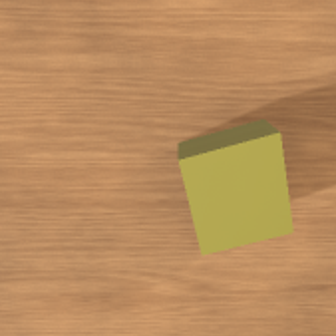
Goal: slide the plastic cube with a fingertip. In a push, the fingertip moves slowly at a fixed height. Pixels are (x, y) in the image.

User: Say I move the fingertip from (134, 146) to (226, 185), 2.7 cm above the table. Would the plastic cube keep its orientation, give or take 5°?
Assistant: No.
